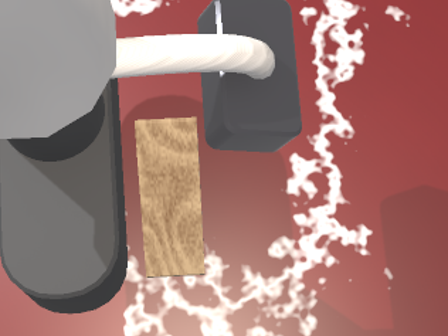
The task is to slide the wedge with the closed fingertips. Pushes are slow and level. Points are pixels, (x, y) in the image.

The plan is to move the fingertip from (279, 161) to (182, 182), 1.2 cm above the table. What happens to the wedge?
It slides along with almost no turn.
